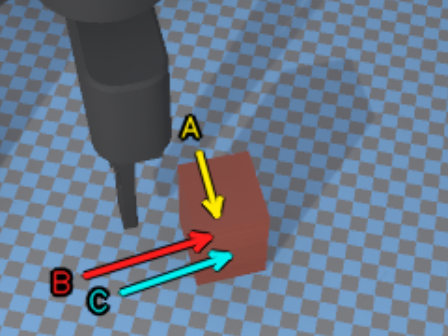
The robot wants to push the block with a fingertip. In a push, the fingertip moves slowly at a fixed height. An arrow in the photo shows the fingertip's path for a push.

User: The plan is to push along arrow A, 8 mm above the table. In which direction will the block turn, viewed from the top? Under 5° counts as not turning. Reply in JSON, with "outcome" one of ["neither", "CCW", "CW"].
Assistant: {"outcome": "neither"}
